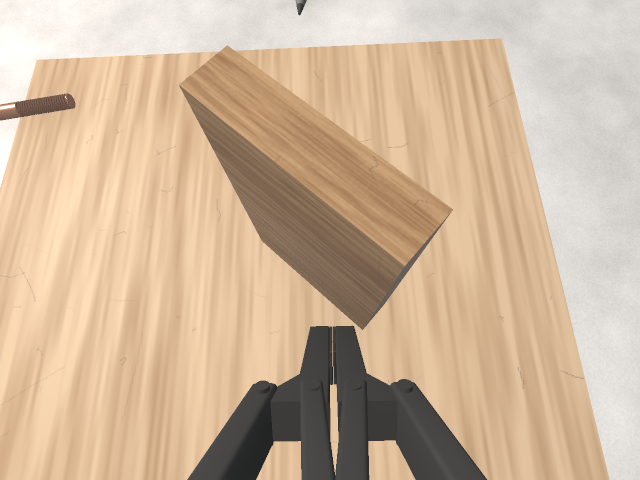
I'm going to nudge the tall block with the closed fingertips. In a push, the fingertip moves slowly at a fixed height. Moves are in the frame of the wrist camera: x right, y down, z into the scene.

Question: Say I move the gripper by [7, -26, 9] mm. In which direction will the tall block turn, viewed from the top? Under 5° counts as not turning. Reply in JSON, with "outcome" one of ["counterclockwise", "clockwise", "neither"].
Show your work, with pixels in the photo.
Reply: The push goes from [332, 341] to [346, 277].
In the photo, it goes mostly up.
The center of mass is at [316, 232]. Projected to the push's height, it's at [320, 267].
The push's line passes right of the center of mass.
Pushing up, right of the center of mass, turns it counterclockwise.
Answer: {"outcome": "counterclockwise"}

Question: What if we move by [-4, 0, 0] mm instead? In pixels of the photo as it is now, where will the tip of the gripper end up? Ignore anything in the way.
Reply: [322, 341]

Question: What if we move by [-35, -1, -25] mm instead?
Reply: [234, 356]

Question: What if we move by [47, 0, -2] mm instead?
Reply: [448, 342]
